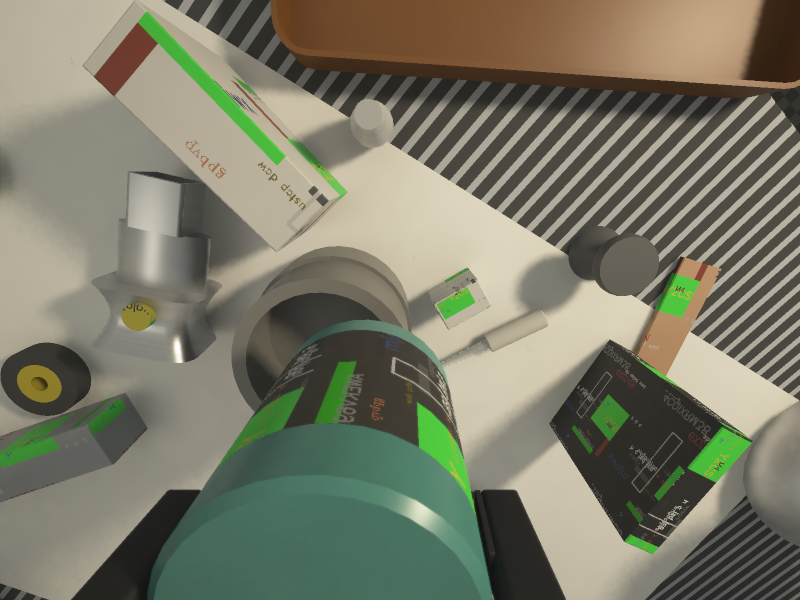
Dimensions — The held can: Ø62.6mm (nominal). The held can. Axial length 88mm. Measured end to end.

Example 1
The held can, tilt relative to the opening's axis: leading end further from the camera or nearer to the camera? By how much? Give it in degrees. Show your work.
Leading end at (366, 396)
50 mm back along its center line: (349, 486)
If it were straight, that would be at (357, 492)
The difference has a component of 4.0 px nearer to the camera
At about 3.14 px/mm, that's 4.0 / 3.14 = 1.3 mm
Its tail end leans asin(1.3 / 50) = 1° that way, so its leading end points further from the camera
Answer: 1 degree further
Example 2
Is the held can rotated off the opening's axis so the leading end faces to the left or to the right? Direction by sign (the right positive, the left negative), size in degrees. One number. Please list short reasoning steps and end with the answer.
Leading end at (366, 396)
50 mm back along its center line: (349, 486)
If it were straight, that would be at (357, 492)
The difference has a component of 9.2 px to the left
At about 3.77 px/mm, that's 9.2 / 3.77 = 2.4 mm
Its tail end leans asin(2.4 / 50) = 3° that way, so its leading end points to the right
Answer: 3
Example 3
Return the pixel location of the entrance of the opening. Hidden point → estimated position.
(322, 365)
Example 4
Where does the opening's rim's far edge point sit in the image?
(309, 428)
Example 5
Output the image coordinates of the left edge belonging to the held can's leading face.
(290, 379)
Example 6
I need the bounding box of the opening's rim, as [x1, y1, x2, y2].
[246, 292, 397, 430]
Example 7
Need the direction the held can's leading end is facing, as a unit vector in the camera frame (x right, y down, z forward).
[0.00, -0.26, 0.96]
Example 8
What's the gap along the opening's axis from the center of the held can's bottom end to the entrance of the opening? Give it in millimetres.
27.5 mm
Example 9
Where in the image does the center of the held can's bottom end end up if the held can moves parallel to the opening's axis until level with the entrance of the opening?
(370, 365)
